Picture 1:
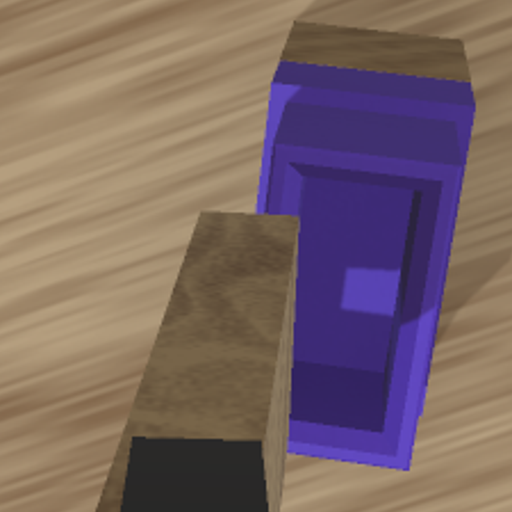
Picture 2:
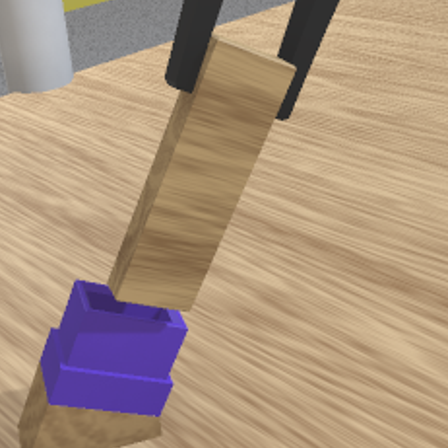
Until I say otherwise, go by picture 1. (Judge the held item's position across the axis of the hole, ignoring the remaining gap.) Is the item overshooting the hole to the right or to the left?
left
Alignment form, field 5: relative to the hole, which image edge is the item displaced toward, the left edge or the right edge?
Left edge
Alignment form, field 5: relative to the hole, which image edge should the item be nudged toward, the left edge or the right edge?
Right edge
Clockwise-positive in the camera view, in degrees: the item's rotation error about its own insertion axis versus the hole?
-5°
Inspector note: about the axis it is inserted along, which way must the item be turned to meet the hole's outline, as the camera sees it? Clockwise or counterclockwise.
clockwise
